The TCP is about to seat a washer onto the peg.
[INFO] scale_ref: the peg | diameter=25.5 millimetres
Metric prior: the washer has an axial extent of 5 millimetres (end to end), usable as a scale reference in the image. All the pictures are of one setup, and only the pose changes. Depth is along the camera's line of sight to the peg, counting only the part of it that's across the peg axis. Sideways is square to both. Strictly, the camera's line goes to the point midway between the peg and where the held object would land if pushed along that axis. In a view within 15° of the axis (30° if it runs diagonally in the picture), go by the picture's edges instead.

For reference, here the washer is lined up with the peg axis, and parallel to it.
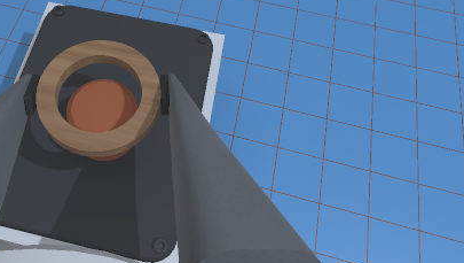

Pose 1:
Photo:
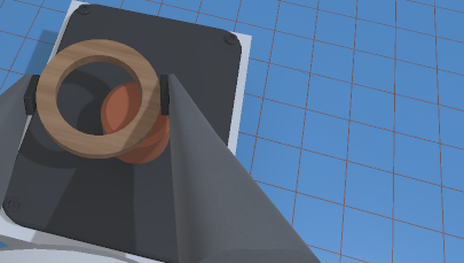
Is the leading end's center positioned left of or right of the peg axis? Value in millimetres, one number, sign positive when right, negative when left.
-12.6
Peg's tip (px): (136, 110)

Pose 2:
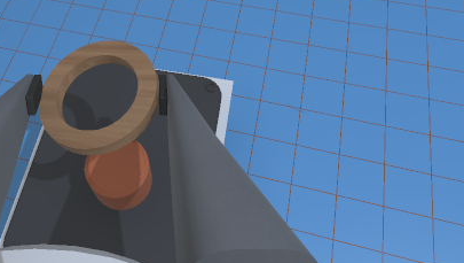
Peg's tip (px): (115, 163)
